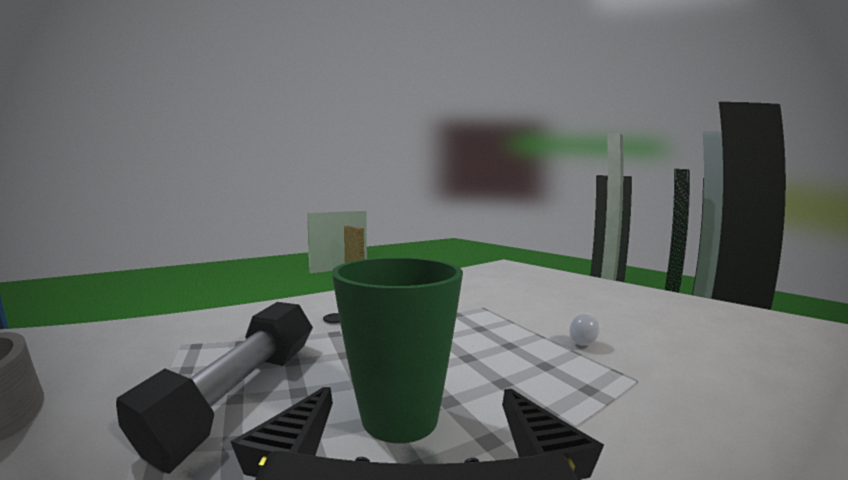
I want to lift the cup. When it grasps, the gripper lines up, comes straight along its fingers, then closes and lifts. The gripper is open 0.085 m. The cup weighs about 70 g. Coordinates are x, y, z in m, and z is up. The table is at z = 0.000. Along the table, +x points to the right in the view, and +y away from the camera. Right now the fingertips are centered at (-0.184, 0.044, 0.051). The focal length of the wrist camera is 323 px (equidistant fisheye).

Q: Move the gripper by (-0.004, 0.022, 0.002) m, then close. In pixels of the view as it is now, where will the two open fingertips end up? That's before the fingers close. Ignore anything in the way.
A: (334, 370) and (487, 372)

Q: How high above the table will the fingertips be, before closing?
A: 0.053 m

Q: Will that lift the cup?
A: No.
